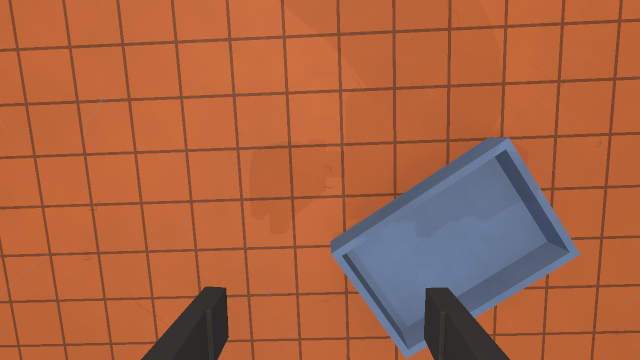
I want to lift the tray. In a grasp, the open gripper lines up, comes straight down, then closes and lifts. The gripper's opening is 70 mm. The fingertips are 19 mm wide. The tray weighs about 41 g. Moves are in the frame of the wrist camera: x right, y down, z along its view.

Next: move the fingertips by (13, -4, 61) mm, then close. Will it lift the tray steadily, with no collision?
Yes.
